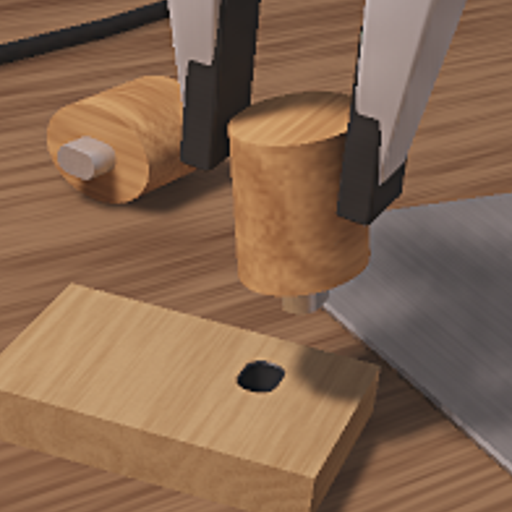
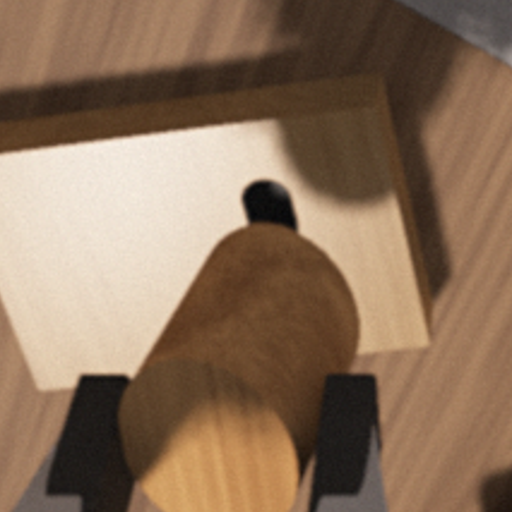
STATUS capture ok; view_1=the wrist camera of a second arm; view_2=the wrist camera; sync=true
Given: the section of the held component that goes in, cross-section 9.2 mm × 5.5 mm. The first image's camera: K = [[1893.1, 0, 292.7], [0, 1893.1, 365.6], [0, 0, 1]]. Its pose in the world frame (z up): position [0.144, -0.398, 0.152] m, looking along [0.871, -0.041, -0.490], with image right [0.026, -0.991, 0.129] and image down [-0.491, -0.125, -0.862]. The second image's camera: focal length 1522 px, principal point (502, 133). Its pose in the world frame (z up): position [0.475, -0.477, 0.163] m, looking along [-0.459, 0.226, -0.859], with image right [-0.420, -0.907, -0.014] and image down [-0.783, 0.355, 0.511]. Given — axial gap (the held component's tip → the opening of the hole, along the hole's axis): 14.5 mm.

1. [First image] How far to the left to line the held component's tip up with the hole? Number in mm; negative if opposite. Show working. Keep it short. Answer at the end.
Tip at (306, 302), hole at (260, 376)
Gap along the axis ≈ 14.5 mm
Pushed straight in, it lands at (293, 386)
Its miss has a component of 33.9 px to the right
Scale that way ≈ 6.58 px/mm
Offset = 33.9 / 6.58 = 5.2 mm
Answer: 5.2
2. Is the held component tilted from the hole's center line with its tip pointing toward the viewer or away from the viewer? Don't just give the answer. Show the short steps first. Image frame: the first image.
If it were straight, the held component would be seen about 63° from end-on
It's seen about 66° from end-on
Its rear end leans 66 - 63 = 3° away from the viewer, so its tip points toward the viewer
Answer: Toward
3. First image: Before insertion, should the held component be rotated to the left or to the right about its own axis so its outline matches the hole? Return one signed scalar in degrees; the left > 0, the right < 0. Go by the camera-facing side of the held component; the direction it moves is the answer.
-7
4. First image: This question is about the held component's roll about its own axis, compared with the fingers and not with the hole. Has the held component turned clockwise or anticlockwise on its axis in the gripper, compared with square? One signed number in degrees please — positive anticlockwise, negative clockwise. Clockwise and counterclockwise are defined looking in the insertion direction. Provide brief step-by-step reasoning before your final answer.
Across its tip, its midline runs from (290, 300) to (322, 304)
Square in the fingers, that would run from (290, 299) to (322, 304)
So it's rolled about 2° anticlockwise
Answer: 2
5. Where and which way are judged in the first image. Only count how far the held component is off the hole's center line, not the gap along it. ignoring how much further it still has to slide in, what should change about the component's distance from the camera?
make it farther
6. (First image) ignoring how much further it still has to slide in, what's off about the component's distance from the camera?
it's too close
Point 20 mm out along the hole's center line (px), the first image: (277, 259)
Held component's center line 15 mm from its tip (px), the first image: (301, 207)
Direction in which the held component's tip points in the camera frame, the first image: [0.05, 0.90, 0.44]
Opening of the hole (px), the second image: (270, 212)
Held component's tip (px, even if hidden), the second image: (297, 278)
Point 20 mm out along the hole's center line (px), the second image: (243, 312)
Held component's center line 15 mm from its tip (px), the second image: (253, 363)
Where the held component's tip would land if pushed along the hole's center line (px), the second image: (313, 208)
